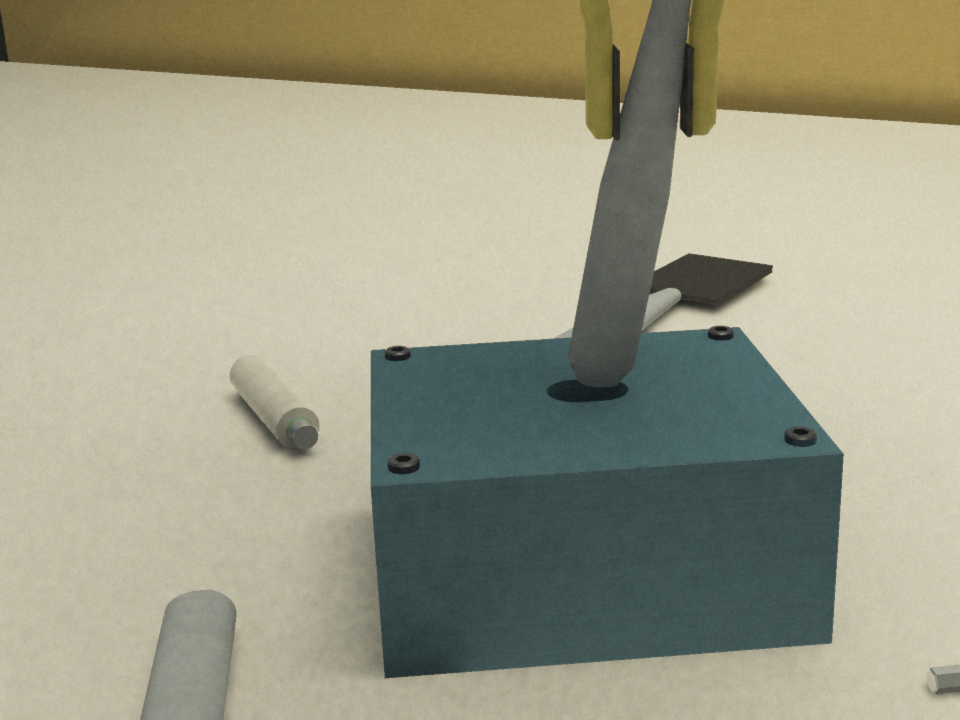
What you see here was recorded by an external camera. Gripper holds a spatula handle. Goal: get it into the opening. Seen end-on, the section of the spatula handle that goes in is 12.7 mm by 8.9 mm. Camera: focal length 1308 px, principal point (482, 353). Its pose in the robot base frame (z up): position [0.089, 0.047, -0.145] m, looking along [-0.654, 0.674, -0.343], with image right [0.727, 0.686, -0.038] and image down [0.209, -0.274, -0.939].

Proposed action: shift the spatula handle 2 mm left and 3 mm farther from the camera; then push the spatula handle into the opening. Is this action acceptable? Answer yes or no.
No. Tilt the spatula handle's top 11 degrees left, pivoting on its leading end. Roll it 17 degrees clockwise, as seen from its top. Then make that move, and push it straight in.
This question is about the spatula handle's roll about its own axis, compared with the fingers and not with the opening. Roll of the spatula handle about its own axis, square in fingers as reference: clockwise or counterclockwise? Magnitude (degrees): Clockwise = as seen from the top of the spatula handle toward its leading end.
Counterclockwise, 21 degrees
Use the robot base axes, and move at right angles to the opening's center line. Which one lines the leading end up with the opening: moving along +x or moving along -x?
-x
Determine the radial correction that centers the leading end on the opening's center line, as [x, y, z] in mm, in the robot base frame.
[-3.0, 0.8, 0.0]
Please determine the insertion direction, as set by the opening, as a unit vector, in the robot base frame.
[0.00, 0.00, -1.00]
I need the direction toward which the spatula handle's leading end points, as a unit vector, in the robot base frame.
[-0.13, -0.13, -0.98]
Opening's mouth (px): (587, 390)
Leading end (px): (597, 381)
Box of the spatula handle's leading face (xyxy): [577, 375, 617, 387]
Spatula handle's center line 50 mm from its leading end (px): (650, 109)
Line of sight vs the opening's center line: 68 degrees
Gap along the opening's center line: 3 mm
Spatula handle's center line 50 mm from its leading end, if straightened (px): (594, 106)
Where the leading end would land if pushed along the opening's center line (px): (597, 395)
